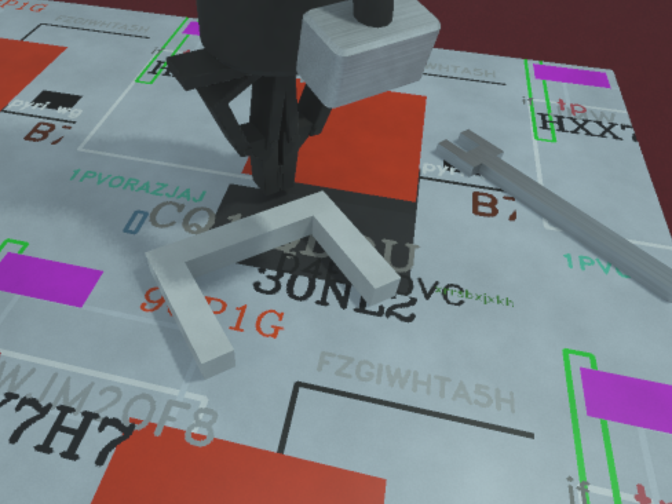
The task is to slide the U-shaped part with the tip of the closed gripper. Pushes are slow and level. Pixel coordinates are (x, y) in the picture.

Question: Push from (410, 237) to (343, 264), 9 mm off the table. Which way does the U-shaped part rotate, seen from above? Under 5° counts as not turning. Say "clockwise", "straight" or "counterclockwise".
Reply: clockwise
